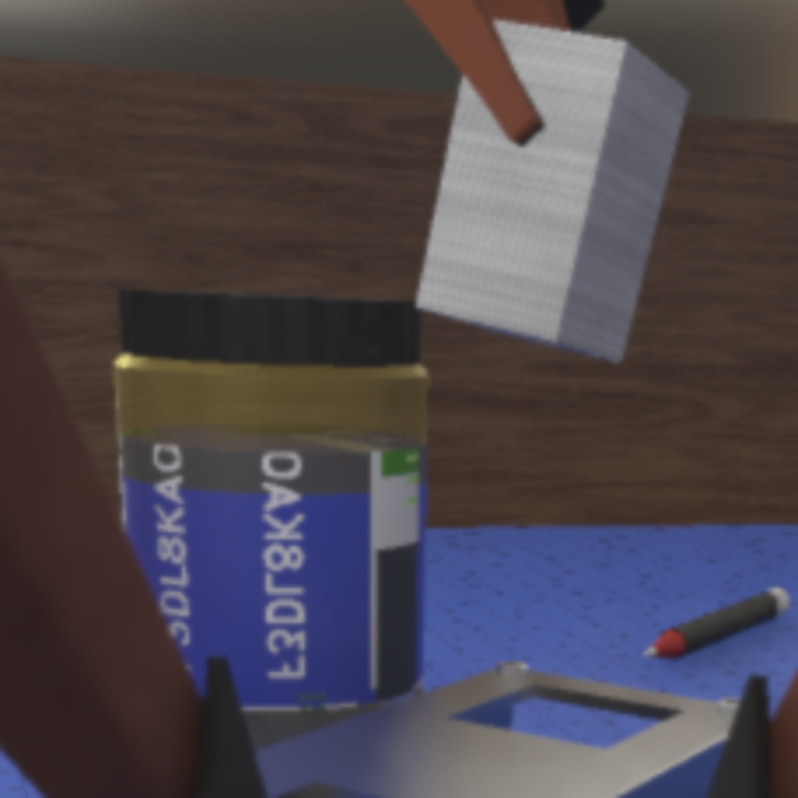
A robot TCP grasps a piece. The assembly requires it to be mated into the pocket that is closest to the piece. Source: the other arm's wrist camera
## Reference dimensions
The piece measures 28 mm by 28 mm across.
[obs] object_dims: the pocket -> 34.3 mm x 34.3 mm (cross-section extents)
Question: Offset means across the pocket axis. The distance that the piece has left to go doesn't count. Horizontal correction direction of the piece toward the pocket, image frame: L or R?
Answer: R
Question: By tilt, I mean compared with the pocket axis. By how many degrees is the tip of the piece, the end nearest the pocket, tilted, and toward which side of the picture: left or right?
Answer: 11° to the left
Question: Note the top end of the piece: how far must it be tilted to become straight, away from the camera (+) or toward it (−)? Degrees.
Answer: -3°
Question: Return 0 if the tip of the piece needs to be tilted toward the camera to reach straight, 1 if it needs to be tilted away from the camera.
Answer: 1
